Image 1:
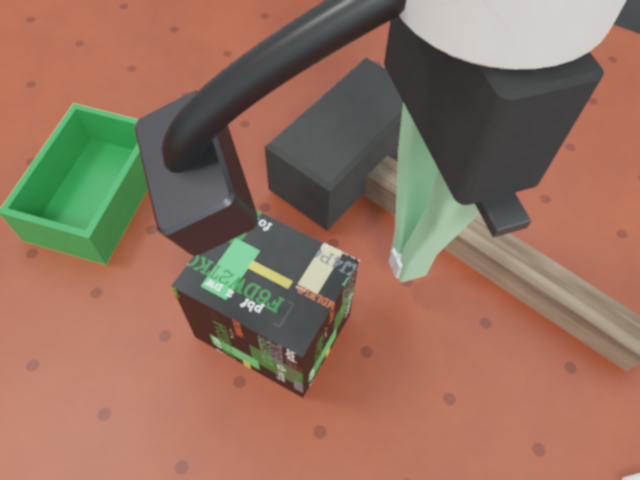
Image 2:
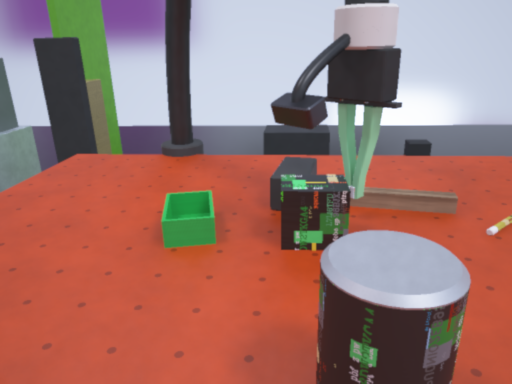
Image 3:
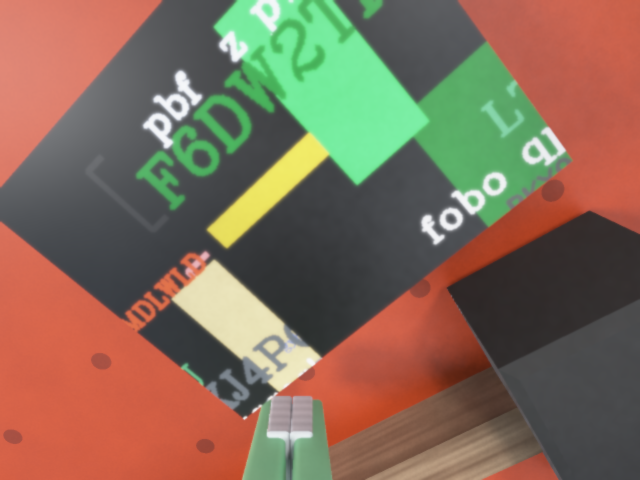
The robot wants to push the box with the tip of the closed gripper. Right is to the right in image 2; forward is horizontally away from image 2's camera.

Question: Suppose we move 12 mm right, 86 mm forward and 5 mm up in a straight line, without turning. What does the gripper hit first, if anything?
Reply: Nothing
